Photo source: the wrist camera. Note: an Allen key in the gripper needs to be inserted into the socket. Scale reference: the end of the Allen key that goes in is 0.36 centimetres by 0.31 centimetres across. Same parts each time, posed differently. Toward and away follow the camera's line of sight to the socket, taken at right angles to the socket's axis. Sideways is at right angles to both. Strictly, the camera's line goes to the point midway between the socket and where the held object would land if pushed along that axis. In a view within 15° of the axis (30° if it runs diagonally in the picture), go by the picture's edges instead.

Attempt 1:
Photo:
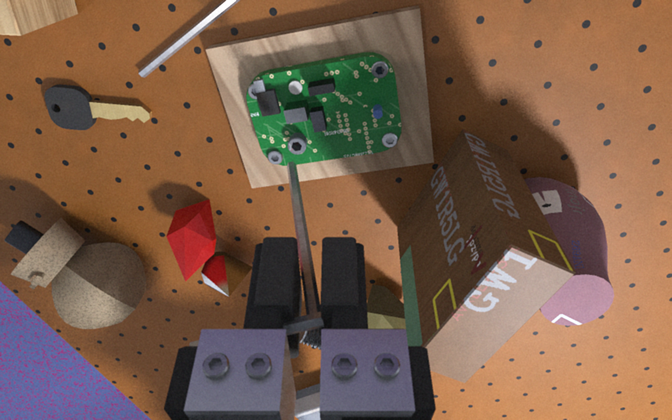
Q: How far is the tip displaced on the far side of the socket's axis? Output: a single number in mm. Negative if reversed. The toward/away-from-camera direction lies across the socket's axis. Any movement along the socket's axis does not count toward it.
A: 0
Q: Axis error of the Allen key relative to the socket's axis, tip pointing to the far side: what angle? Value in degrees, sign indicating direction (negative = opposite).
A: 5
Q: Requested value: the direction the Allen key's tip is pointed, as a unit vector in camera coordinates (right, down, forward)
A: [-0.15, -0.52, 0.84]
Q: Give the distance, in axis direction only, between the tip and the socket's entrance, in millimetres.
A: 16 mm

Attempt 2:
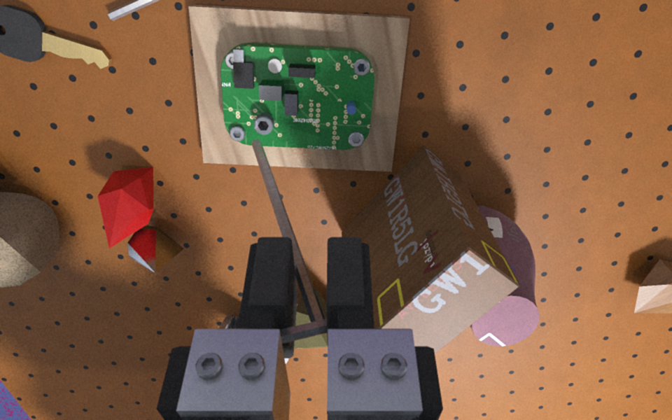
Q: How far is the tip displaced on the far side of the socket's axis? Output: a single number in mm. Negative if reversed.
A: 0
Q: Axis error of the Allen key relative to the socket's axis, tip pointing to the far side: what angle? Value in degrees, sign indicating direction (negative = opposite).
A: -3
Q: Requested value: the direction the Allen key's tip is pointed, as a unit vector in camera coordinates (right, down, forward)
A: [-0.30, -0.63, 0.72]
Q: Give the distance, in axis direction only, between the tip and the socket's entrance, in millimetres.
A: 19 mm

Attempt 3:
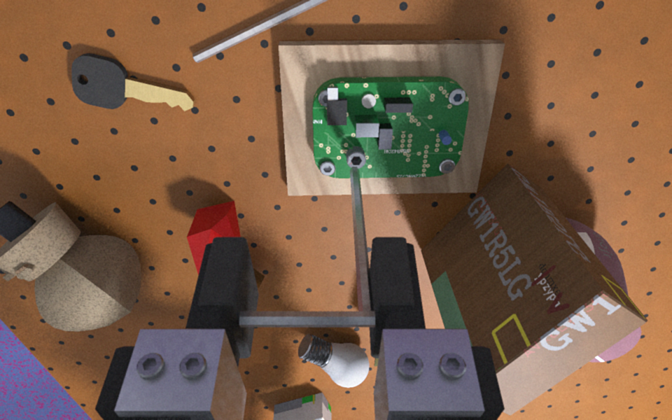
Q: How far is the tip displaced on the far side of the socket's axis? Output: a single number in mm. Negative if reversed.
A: 1
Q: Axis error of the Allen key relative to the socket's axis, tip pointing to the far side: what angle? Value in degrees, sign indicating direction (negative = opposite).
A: 4
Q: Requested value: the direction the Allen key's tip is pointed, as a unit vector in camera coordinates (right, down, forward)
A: [0.00, -0.49, 0.87]
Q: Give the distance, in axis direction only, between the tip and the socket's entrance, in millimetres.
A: 5 mm

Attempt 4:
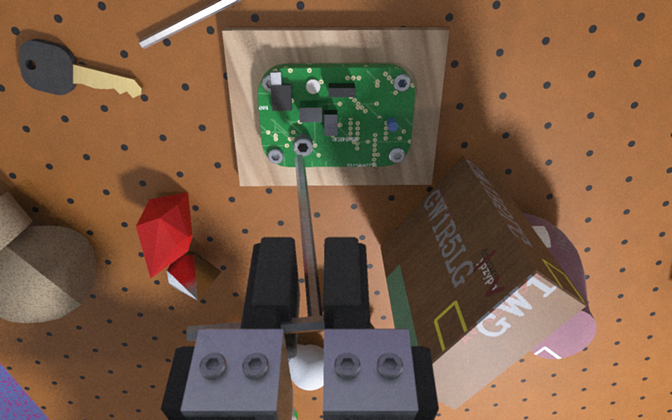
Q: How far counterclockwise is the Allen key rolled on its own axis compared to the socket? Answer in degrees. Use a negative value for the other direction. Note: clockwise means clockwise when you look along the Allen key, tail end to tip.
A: 0
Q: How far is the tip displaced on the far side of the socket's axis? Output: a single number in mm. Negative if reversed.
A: 2
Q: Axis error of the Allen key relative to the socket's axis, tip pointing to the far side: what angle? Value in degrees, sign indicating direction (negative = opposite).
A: -3
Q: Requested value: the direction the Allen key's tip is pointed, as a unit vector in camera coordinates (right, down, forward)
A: [-0.11, -0.55, 0.82]
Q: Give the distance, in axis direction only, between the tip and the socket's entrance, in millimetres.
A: 7 mm

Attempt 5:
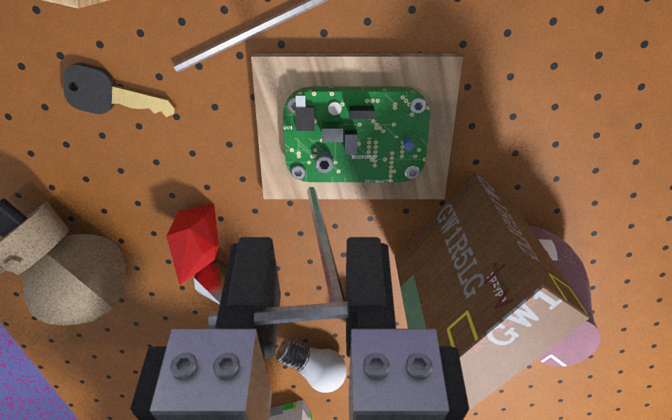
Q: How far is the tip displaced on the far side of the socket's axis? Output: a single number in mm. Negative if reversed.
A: 4
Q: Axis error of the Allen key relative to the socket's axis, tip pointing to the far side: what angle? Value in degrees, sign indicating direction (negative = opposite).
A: 9
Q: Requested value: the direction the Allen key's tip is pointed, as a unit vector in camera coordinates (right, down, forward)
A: [-0.13, -0.37, 0.92]
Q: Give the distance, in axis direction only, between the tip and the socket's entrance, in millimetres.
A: 16 mm
